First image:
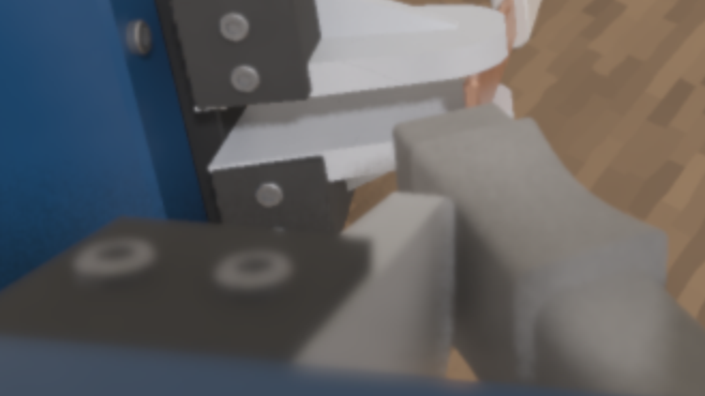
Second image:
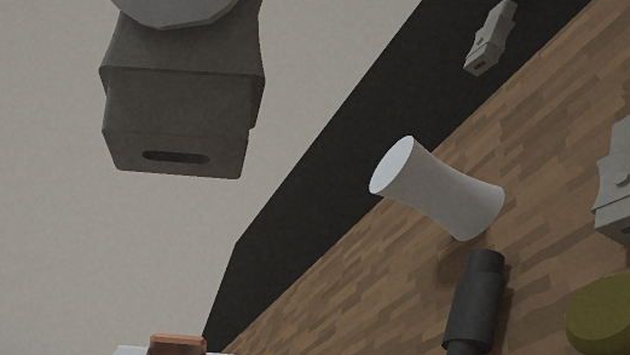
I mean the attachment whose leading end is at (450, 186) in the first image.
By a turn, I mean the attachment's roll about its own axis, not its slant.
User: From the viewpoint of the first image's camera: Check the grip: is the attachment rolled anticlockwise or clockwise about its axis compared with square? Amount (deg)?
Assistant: anticlockwise, 4 degrees
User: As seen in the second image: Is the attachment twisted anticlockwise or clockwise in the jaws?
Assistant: clockwise
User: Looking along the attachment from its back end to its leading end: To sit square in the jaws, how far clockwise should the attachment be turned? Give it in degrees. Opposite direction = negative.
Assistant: 4
